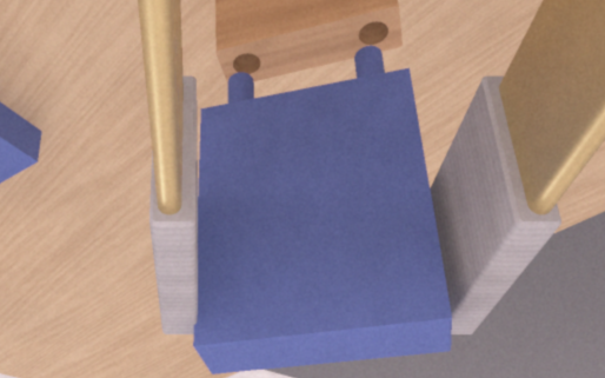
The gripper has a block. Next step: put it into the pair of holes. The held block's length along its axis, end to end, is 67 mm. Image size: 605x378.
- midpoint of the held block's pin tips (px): [303, 67]
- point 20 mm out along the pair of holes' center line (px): [315, 121]
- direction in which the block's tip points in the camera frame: [0.02, -0.87, 0.49]
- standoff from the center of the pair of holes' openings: 3.5 mm
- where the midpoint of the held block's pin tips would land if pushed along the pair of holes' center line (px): [301, 55]
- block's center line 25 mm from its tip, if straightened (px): [311, 161]
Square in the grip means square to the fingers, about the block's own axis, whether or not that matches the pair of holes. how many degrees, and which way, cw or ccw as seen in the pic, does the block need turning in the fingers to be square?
16° cw
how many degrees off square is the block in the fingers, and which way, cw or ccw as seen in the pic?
16° ccw
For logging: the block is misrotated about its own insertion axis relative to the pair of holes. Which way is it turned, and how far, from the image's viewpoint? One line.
clockwise 2 degrees
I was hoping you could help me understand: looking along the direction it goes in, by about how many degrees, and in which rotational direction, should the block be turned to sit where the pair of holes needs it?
2° counterclockwise
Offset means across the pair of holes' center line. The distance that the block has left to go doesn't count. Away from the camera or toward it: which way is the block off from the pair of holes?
away
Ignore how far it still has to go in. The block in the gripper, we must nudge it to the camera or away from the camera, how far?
To the camera, 1.6 mm.
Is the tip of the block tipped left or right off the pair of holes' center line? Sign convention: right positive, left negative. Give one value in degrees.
1
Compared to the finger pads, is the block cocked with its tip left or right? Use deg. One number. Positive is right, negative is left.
1
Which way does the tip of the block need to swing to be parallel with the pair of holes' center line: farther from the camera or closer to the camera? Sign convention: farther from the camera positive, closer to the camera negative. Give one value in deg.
-3
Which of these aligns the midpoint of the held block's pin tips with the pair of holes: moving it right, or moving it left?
right
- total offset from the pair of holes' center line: 2.2 mm
